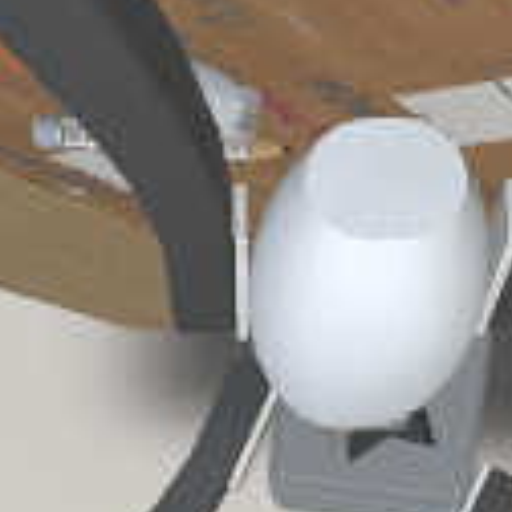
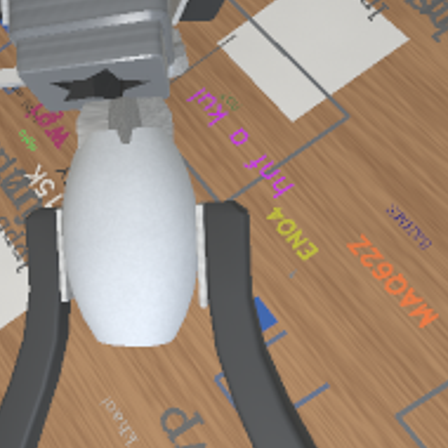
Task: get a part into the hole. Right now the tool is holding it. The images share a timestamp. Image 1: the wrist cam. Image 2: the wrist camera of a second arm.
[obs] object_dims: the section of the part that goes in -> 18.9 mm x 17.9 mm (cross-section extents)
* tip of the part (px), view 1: (345, 401)
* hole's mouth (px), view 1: (382, 396)
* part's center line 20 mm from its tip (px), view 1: (358, 328)
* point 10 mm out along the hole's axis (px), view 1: (387, 377)
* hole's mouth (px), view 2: (98, 87)
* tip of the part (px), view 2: (122, 100)
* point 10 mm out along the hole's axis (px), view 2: (100, 133)
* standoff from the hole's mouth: 4.3 mm
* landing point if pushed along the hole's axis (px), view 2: (121, 80)
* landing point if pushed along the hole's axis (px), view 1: (344, 408)

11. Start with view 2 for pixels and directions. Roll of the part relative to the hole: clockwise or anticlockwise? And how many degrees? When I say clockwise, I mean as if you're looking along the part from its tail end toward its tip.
9.5° anticlockwise

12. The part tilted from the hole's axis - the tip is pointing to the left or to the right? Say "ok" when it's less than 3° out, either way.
ok

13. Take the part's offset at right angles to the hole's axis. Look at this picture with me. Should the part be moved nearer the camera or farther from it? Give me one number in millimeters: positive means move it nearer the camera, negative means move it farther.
-3.2 mm

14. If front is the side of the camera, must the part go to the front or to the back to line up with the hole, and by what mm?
To the back, 3.2 mm.

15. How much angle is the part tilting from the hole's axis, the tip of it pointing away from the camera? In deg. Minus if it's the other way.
-12.1

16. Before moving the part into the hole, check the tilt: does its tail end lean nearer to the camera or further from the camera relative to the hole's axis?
further

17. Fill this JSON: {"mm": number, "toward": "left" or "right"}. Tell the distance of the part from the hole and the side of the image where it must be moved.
{"mm": 4.9, "toward": "left"}
